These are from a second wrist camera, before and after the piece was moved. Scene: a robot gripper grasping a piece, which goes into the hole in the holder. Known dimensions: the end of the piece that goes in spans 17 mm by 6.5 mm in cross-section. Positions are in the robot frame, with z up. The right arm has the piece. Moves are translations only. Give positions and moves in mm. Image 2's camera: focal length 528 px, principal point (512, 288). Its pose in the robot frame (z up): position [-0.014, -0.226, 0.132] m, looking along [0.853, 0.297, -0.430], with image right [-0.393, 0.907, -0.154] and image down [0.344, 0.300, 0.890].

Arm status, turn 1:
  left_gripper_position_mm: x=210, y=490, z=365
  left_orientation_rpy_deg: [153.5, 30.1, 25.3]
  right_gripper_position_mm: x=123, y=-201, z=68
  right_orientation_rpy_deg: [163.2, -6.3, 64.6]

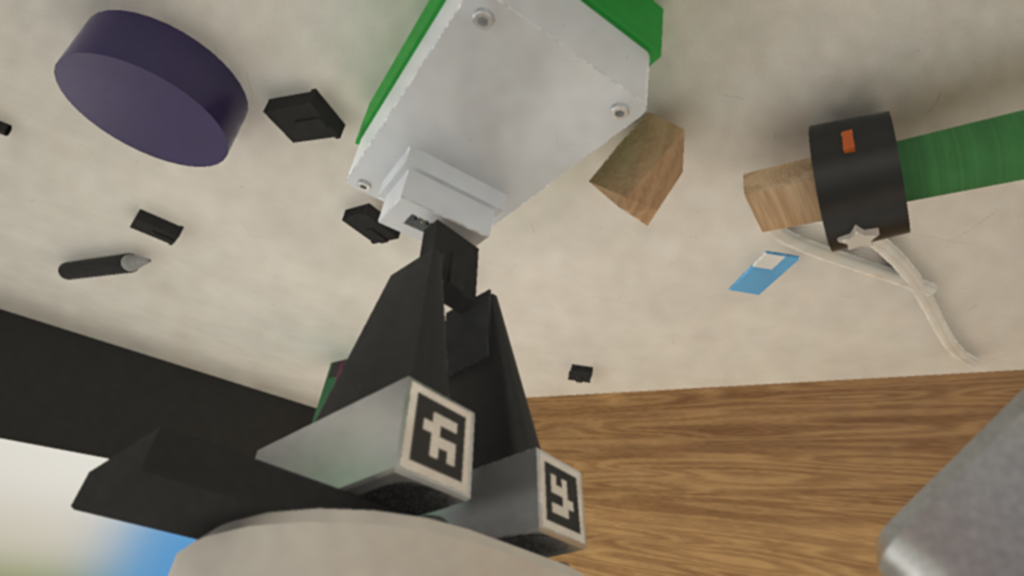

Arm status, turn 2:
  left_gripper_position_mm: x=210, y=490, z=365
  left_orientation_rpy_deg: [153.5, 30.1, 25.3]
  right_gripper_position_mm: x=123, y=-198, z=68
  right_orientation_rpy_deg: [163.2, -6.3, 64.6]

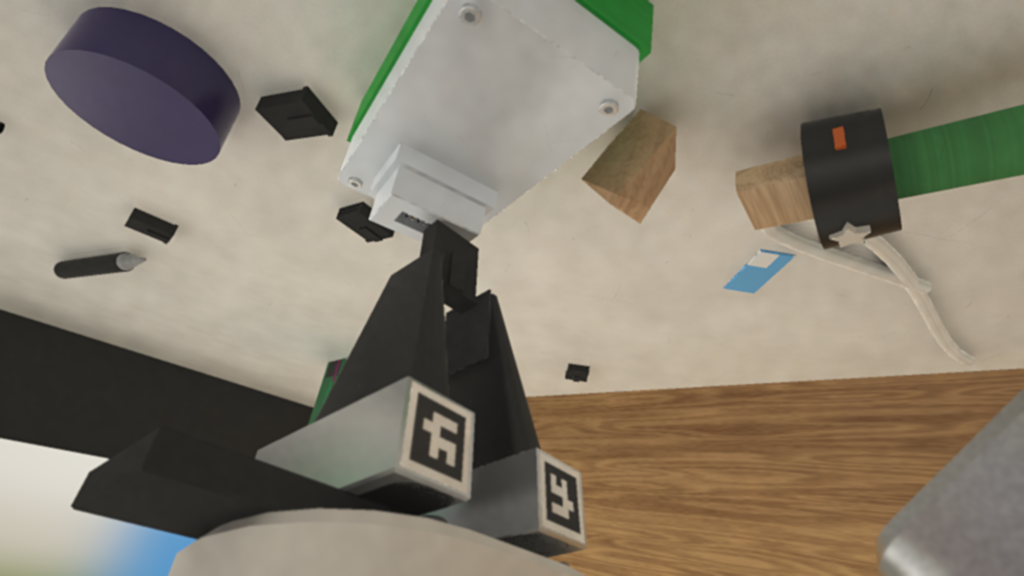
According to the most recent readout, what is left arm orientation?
[153.5, 30.1, 25.3]

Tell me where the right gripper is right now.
x=123, y=-198, z=68

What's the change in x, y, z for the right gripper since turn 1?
x=0, y=3, z=0

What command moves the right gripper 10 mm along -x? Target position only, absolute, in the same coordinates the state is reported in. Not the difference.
x=113, y=-198, z=68
